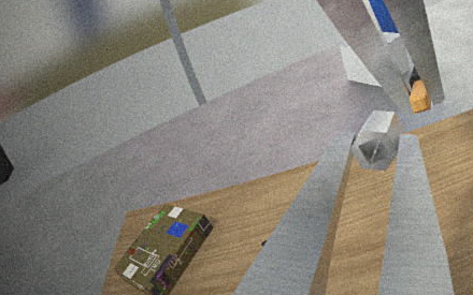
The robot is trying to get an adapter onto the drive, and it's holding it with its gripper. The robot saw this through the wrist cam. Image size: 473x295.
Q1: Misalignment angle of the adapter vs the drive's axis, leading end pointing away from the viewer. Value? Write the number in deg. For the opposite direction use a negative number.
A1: 1
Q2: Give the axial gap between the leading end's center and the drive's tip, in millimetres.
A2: 23 mm
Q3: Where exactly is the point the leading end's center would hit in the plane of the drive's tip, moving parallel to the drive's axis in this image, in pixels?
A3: (389, 112)
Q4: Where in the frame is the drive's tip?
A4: (419, 104)
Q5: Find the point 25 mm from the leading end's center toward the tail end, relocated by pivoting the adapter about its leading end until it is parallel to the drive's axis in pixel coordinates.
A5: (375, 149)
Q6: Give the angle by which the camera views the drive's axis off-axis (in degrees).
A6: 18°
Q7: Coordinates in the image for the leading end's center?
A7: (383, 128)
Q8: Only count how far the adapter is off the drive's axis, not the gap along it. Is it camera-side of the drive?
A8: No.
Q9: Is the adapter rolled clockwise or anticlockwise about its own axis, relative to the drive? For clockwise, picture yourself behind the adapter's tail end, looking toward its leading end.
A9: Anticlockwise
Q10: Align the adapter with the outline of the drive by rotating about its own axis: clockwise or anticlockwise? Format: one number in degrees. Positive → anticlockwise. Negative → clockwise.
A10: -8
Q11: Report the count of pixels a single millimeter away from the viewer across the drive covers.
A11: 1.7
